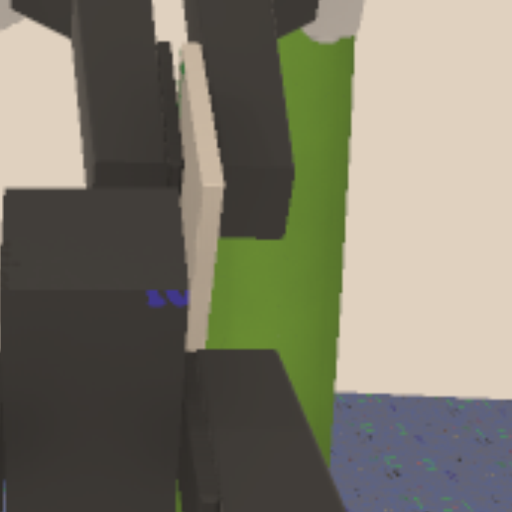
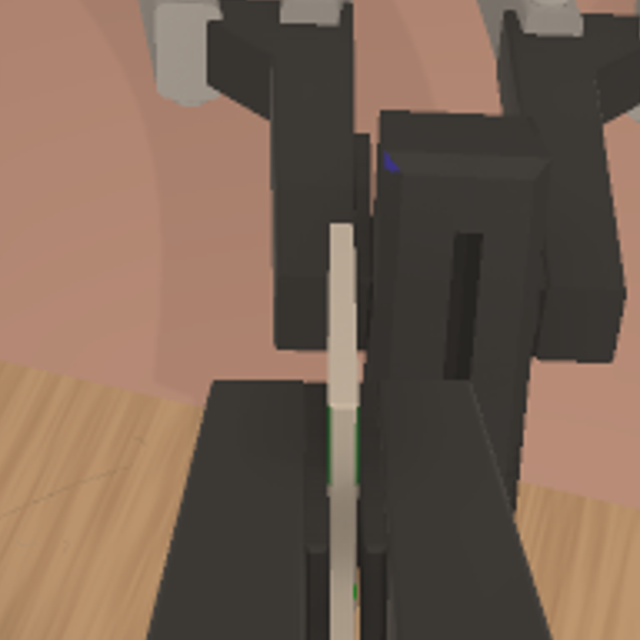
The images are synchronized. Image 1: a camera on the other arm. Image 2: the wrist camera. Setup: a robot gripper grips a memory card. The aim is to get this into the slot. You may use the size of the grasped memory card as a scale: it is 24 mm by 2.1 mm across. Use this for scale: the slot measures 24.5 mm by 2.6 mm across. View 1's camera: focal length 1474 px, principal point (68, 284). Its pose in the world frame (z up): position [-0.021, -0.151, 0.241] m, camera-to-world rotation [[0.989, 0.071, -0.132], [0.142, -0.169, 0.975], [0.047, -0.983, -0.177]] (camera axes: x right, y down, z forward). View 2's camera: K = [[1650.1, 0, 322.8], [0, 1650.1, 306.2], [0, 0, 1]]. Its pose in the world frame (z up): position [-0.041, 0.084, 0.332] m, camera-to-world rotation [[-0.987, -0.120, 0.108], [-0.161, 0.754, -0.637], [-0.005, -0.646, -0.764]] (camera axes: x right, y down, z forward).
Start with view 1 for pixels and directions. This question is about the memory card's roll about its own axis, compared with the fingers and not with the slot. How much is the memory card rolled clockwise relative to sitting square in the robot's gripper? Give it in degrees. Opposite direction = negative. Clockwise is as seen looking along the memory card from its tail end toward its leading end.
0
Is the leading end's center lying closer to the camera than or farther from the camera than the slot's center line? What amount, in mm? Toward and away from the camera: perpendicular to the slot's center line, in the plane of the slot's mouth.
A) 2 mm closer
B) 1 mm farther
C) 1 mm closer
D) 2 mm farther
A
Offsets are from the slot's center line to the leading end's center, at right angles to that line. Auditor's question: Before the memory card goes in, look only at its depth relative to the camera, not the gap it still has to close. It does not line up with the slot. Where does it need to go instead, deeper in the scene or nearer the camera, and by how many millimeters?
Deeper in the scene, 2 mm
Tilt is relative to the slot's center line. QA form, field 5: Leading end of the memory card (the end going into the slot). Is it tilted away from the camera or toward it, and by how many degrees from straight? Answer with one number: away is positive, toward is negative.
-5°
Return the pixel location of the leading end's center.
(201, 291)
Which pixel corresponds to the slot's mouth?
(84, 343)
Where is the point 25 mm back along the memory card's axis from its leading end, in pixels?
(185, 167)
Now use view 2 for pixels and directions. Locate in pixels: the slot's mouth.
(458, 355)
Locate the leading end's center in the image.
(340, 344)
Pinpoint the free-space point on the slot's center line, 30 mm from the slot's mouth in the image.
(489, 510)
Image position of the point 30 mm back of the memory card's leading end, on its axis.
(342, 532)
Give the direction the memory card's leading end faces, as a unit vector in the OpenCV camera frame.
[0.00, -0.45, 0.90]
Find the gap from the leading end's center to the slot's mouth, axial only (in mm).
5 mm
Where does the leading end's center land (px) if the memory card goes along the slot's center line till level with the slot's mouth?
(339, 324)
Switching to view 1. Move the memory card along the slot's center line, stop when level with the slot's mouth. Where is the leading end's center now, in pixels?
(204, 322)
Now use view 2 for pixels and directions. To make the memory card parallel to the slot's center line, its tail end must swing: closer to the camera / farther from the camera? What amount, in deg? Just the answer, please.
closer, 5°
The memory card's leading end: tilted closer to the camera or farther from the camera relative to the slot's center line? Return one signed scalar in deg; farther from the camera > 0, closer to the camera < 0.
-5
